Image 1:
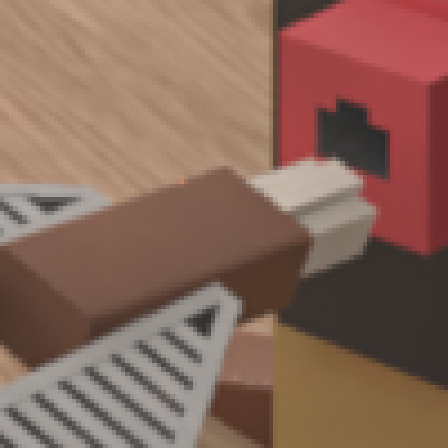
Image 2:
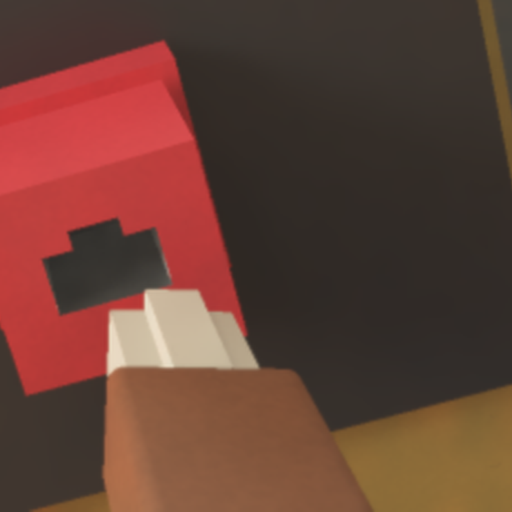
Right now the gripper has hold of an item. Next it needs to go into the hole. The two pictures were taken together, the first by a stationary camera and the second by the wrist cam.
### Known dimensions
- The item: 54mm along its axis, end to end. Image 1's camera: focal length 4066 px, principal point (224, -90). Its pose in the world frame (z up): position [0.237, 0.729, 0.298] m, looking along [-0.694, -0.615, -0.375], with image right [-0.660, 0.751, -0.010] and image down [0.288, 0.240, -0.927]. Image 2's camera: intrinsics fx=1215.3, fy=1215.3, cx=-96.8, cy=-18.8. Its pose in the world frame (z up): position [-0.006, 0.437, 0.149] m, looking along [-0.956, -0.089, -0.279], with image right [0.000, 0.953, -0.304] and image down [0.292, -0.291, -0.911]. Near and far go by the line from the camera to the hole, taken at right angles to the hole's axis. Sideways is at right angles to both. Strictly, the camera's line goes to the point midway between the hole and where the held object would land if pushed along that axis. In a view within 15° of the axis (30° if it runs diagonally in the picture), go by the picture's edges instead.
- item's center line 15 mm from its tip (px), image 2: (200, 427)
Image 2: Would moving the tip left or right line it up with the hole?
left
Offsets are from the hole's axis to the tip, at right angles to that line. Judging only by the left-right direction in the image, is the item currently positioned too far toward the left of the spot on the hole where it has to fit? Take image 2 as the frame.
No
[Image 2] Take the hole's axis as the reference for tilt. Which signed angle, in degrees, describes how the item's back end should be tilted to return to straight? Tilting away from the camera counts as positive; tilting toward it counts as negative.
+6°
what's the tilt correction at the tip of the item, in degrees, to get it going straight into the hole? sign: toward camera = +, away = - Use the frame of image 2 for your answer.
+6°
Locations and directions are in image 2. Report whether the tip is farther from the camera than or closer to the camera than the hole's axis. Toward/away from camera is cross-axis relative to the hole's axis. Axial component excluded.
farther
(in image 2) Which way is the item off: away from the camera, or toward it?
away
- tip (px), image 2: (168, 341)
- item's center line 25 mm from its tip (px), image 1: (202, 255)
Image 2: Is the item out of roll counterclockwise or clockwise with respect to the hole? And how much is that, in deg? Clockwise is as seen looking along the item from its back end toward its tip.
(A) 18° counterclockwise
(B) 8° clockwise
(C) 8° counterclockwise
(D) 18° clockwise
D
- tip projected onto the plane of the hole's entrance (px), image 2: (153, 300)
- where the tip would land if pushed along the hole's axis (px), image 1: (375, 185)
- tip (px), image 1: (337, 205)
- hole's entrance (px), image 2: (107, 271)
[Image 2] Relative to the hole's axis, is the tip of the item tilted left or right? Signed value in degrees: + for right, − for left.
0
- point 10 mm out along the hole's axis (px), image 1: (300, 170)
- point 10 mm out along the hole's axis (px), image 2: (124, 327)
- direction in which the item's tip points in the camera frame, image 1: [0.66, -0.19, 0.73]
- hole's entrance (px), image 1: (352, 143)
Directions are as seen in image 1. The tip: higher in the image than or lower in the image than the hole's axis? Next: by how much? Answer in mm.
5.9 mm lower
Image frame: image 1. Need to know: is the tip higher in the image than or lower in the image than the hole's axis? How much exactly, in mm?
5.9 mm lower
